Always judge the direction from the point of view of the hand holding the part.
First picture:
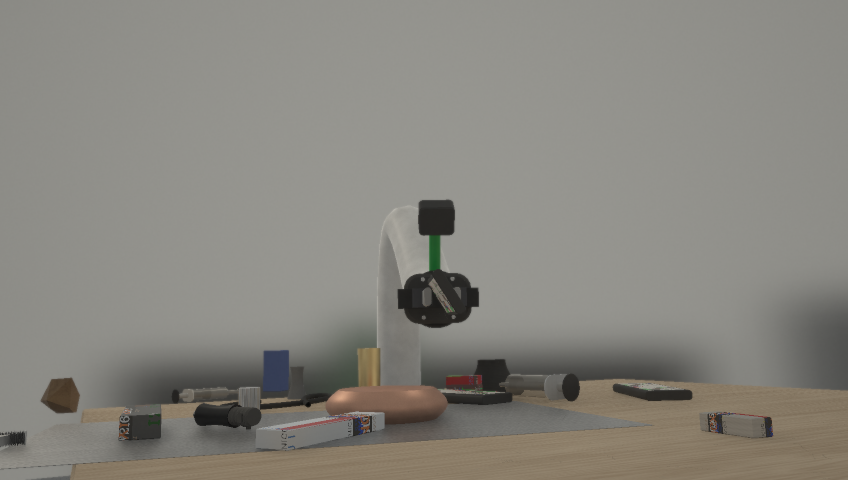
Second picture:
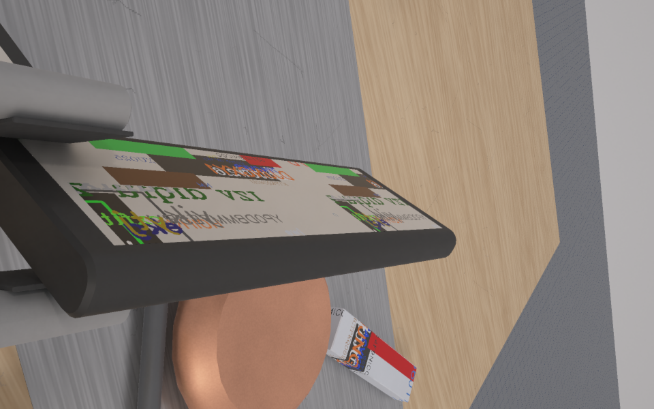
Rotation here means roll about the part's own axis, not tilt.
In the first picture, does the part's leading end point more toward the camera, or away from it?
Toward
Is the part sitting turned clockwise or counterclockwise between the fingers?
Clockwise
